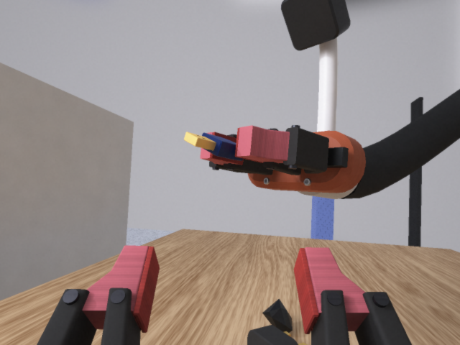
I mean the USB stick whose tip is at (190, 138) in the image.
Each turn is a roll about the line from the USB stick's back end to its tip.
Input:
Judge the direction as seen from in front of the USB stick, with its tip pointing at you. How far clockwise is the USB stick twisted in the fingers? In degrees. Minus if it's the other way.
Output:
21

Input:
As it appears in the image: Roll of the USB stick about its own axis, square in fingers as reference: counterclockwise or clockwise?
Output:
Clockwise

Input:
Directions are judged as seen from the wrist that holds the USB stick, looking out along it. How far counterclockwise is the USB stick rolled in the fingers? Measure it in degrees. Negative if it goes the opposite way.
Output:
21
